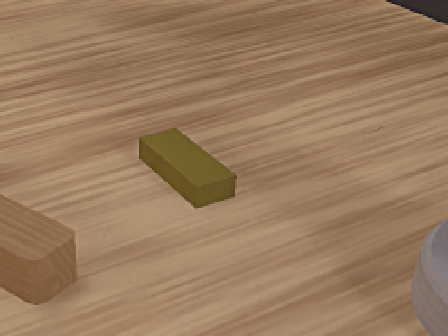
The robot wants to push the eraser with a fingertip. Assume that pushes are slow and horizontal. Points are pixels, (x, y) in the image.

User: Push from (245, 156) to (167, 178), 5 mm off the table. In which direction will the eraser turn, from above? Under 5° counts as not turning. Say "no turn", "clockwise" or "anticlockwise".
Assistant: clockwise
